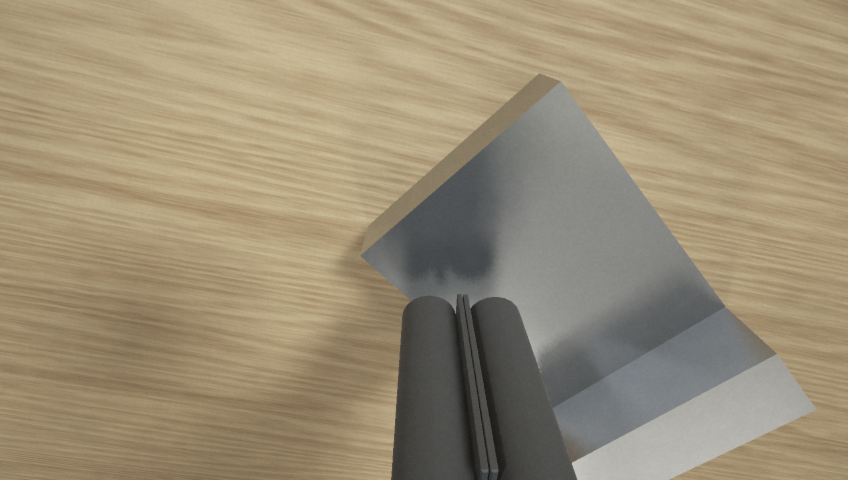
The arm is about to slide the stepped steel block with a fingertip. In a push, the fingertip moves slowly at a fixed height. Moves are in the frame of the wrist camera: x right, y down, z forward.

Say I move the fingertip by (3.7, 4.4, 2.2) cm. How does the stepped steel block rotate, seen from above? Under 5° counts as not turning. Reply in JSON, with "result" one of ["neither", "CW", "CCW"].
{"result": "CCW"}
